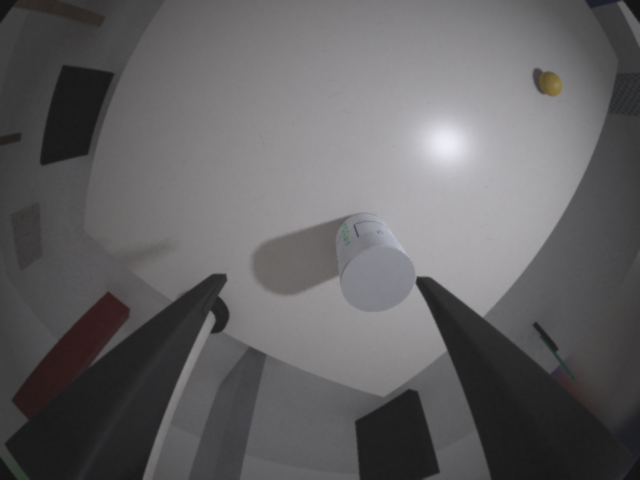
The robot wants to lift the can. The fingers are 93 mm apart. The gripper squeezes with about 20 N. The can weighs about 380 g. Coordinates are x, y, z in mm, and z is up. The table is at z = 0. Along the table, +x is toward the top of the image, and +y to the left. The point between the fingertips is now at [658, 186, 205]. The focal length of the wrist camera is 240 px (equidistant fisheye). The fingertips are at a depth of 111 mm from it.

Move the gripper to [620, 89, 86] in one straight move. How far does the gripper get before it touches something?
About 131 mm

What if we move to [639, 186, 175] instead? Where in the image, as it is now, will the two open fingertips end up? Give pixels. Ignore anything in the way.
[248, 278] and [395, 280]

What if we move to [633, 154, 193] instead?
[294, 305] and [447, 302]
